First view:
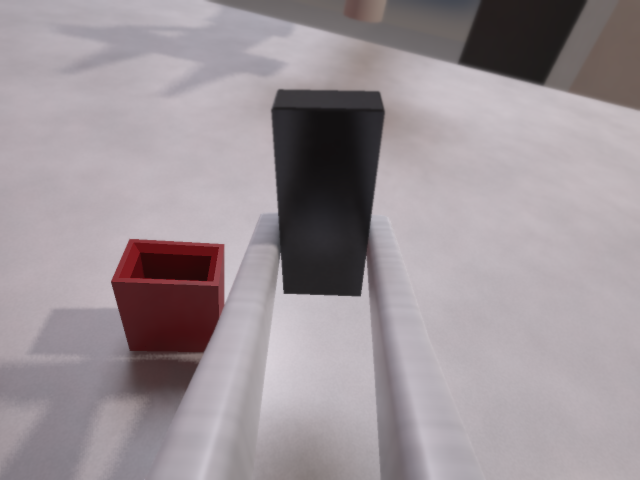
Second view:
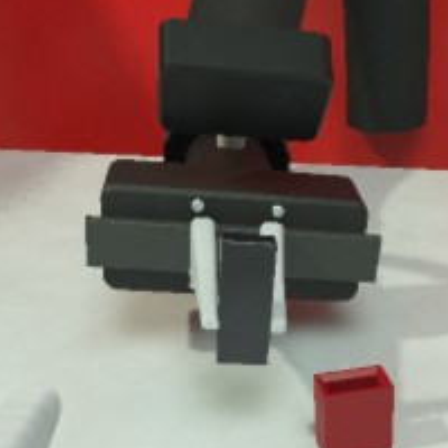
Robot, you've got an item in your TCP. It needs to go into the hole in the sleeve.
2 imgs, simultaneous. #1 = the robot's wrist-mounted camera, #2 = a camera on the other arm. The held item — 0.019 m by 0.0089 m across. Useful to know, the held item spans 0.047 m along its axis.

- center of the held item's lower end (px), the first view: (322, 282)
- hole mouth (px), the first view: (172, 261)
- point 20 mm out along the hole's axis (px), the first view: (165, 202)
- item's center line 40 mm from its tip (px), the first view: (327, 137)
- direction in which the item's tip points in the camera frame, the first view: [0.00, 0.76, 0.65]
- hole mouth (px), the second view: (353, 380)
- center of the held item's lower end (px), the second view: (241, 359)
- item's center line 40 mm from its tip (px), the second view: (248, 258)
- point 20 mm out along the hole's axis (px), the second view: (353, 333)
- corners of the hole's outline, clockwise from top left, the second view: (324, 377), (375, 370), (382, 383), (330, 391)
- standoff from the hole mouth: 8.2 mm
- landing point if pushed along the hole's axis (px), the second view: (242, 378)
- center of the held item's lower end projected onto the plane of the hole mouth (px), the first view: (317, 303)

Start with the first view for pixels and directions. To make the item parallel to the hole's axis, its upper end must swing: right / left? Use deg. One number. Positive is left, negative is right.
-8

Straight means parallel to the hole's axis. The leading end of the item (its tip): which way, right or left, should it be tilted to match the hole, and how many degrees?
Left, 8°

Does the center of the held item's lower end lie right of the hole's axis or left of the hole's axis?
right

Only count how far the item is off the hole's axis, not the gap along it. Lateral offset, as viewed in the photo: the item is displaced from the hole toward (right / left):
Right

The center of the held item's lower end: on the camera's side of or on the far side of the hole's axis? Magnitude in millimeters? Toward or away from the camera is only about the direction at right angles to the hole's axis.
camera's side, 14.5 mm

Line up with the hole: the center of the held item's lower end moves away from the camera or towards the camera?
away

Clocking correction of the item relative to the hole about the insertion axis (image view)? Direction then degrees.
CCW 7 deg

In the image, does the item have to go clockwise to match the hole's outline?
No.

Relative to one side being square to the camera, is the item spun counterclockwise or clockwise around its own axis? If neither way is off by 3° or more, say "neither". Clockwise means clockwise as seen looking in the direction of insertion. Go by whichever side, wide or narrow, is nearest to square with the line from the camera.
neither
